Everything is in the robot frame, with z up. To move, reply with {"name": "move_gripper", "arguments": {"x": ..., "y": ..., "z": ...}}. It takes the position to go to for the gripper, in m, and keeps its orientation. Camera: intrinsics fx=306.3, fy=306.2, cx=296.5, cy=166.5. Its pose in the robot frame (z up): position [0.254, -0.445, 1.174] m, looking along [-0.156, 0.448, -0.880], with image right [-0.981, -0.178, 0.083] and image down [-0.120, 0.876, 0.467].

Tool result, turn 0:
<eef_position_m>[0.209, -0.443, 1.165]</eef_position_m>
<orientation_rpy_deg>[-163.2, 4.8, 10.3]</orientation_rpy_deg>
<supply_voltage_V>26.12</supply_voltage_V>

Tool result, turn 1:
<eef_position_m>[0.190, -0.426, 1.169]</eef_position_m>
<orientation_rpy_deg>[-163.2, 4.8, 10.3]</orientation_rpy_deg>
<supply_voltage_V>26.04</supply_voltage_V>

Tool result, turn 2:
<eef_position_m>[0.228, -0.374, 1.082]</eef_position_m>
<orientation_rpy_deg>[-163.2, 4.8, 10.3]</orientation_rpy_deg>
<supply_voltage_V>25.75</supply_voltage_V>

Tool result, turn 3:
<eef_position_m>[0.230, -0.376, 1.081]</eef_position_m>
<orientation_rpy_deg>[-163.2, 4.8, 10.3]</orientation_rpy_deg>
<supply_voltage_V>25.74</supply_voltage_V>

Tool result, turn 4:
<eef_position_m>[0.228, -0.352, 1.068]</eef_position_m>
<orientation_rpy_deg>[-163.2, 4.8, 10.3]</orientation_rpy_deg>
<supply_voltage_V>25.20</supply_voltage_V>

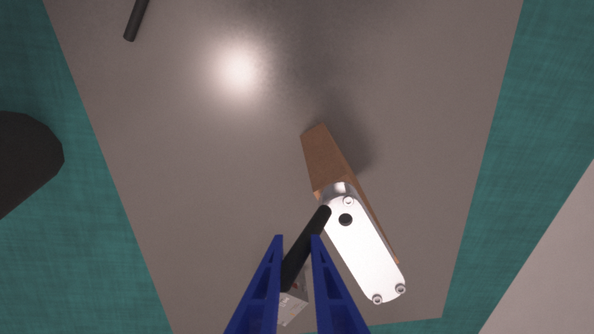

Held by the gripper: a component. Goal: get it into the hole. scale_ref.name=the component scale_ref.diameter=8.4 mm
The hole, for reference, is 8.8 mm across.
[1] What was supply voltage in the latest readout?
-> 25.20 V
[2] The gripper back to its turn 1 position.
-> {"name": "move_gripper", "arguments": {"x": 0.190, "y": -0.426, "z": 1.169}}
